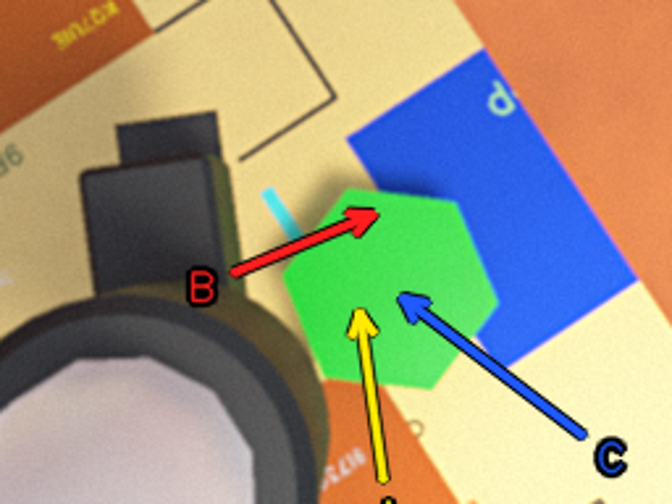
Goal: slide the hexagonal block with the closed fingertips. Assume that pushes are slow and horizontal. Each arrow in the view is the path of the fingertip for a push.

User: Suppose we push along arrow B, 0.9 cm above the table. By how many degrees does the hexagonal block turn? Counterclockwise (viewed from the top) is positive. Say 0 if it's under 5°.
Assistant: -37
